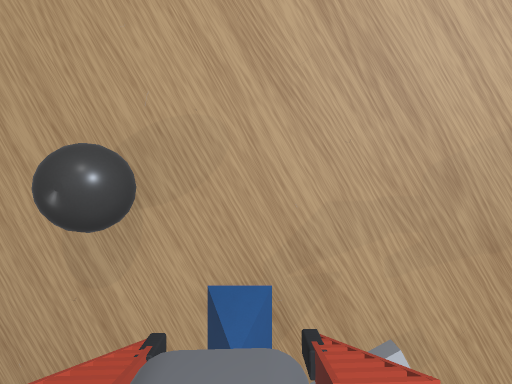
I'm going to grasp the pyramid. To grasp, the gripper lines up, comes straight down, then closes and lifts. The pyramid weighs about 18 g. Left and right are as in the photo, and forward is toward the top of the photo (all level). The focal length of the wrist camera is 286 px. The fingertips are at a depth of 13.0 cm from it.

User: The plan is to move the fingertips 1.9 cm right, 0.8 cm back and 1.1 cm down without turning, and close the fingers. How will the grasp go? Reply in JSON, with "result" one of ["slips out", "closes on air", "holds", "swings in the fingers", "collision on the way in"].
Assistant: {"result": "holds"}

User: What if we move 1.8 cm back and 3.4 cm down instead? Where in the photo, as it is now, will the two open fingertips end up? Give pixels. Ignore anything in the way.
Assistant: (184, 344) and (291, 341)

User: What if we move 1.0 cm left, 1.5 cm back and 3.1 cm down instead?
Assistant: (166, 343) and (275, 340)

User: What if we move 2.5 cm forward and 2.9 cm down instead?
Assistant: (182, 272) and (292, 270)

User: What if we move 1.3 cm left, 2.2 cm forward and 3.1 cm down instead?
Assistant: (160, 275) and (269, 273)

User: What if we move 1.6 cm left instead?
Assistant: (131, 345) and (266, 341)
